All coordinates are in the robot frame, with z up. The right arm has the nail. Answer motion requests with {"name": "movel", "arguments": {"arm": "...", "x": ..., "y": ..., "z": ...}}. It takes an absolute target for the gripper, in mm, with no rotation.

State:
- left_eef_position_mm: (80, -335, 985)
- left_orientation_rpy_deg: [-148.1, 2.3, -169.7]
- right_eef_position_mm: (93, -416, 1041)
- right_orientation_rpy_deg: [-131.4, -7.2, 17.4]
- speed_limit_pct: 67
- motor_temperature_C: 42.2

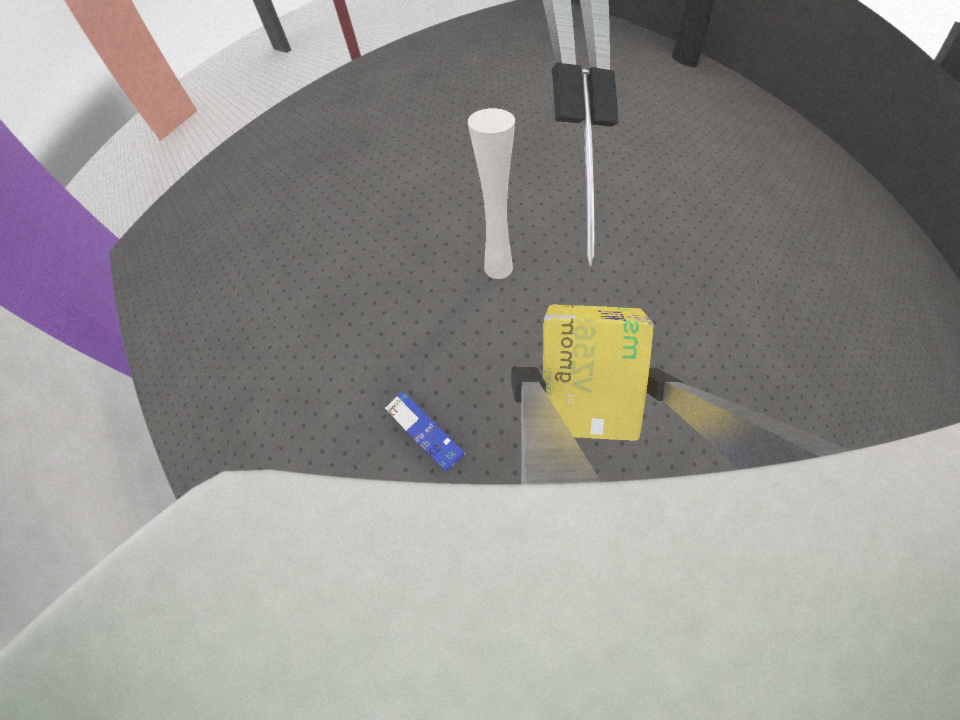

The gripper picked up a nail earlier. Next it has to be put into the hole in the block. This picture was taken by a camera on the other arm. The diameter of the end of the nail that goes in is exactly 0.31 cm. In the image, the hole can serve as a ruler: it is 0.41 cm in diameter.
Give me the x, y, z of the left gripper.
(80, -335, 985)
